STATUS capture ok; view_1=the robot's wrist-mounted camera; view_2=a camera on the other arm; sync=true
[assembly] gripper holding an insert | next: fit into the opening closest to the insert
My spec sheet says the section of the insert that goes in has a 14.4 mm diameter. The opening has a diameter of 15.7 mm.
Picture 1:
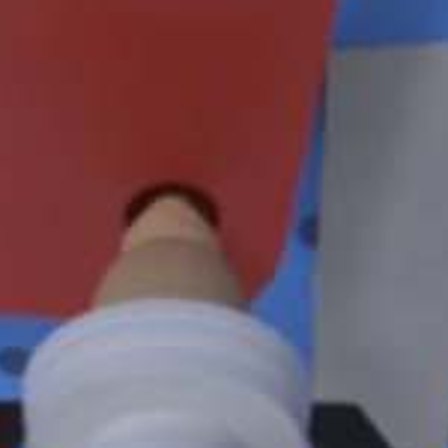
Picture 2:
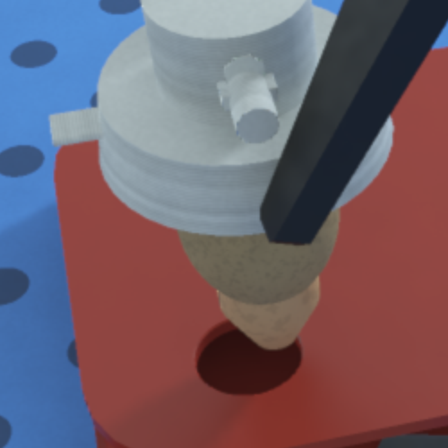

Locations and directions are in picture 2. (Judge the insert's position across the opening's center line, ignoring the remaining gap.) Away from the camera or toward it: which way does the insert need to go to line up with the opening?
toward
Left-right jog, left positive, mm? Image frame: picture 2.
4.3 mm
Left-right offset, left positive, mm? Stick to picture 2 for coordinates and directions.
-4.3 mm
